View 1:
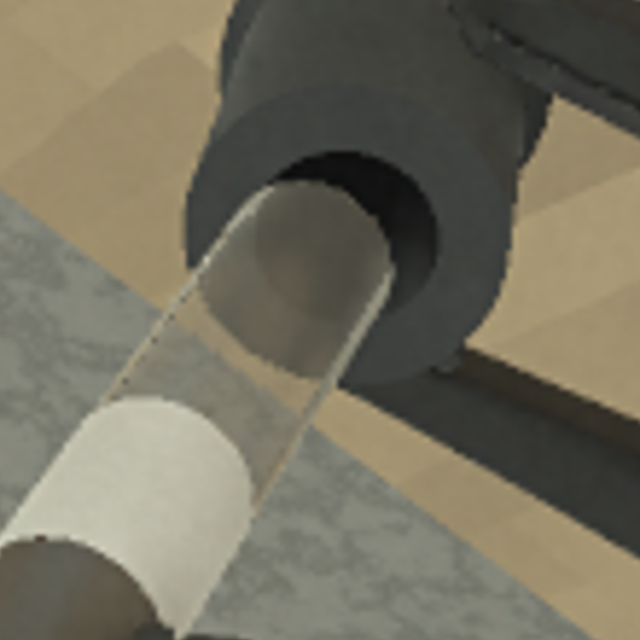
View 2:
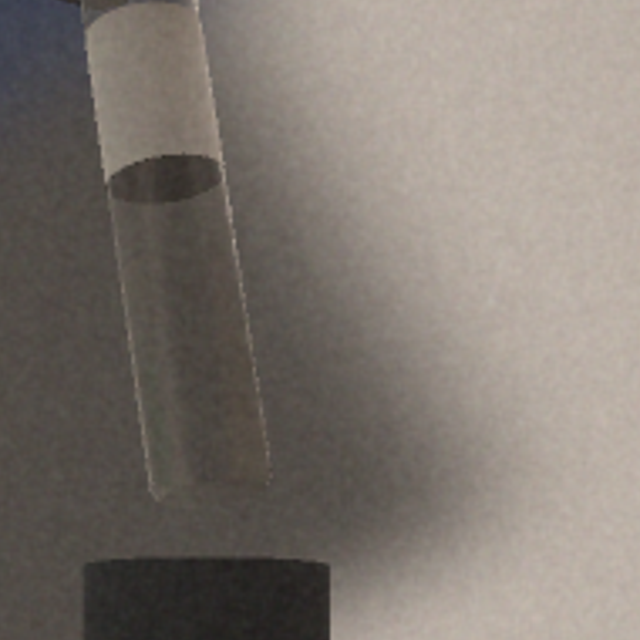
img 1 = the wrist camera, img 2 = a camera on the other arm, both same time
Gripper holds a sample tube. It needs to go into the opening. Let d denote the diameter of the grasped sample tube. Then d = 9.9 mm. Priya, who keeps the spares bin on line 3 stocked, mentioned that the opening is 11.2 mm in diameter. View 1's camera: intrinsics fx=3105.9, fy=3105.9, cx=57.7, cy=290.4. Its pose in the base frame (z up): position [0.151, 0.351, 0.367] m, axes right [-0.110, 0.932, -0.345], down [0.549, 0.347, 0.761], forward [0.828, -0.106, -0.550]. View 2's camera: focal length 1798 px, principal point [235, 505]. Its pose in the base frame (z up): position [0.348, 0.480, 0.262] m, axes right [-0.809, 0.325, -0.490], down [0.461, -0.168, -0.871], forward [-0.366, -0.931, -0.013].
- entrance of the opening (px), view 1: [345, 238]
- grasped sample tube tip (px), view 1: [313, 252]
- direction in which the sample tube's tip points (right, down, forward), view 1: [0.35, -0.44, 0.83]
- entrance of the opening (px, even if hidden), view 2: [206, 566]
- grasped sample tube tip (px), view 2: [213, 494]
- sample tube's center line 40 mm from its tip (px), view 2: [144, 41]
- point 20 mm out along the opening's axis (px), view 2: [206, 316]
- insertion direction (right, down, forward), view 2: [0.00, 0.99, -0.11]
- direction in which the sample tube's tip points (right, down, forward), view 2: [0.15, 0.96, -0.22]
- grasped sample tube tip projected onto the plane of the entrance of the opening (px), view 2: [213, 567]
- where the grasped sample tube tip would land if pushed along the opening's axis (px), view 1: [324, 212]
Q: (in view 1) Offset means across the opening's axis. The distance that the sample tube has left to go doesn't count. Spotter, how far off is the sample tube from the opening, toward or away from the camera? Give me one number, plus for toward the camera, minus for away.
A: +1 mm
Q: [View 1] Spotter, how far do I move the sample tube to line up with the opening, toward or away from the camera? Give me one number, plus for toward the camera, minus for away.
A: -1 mm
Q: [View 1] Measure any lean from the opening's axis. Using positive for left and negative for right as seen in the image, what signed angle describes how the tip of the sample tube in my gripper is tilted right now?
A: -10°
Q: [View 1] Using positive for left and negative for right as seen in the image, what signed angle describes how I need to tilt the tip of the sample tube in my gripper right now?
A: 10°
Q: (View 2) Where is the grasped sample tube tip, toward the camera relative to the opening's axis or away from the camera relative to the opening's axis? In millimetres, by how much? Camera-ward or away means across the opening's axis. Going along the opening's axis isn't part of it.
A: away, 2 mm
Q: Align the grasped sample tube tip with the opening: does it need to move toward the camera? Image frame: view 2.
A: yes
